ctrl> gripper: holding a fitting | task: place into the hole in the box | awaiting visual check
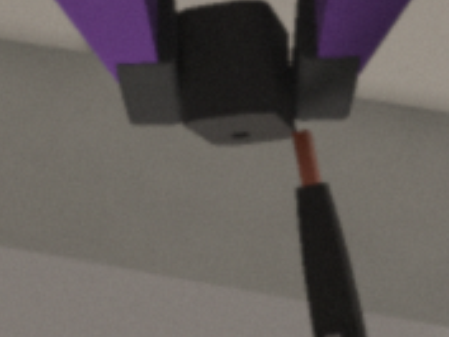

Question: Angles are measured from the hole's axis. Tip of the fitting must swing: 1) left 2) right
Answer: 2
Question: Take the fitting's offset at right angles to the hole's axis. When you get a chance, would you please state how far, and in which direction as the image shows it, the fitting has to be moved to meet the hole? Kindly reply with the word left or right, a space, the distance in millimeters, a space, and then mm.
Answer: left 9.1 mm
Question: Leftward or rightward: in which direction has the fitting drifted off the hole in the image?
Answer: Rightward
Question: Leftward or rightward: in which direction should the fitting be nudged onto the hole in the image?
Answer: Leftward
